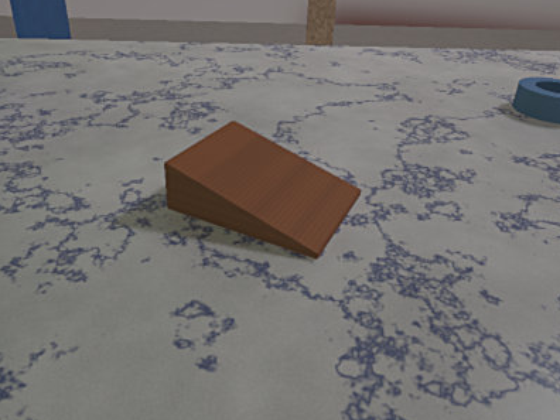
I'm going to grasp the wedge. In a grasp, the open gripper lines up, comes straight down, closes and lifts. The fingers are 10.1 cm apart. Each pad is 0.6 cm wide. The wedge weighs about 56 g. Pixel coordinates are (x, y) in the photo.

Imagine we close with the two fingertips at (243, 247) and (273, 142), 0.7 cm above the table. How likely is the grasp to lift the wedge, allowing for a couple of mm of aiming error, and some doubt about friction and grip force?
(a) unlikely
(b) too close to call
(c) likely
c
